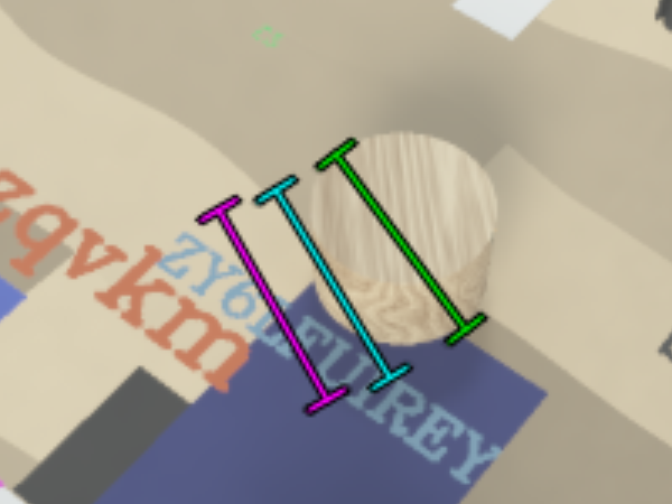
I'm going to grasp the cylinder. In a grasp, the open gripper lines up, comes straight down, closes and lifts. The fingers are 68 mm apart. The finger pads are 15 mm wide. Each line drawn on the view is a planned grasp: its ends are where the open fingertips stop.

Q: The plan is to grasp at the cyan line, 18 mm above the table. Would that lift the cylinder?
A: No
